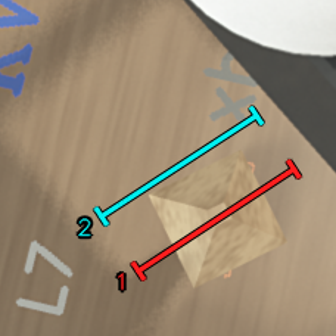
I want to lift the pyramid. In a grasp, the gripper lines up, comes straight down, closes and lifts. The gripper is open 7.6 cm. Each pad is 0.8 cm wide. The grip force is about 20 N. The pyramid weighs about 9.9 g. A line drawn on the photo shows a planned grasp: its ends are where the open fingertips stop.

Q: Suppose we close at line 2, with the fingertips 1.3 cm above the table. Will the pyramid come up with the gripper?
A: No.
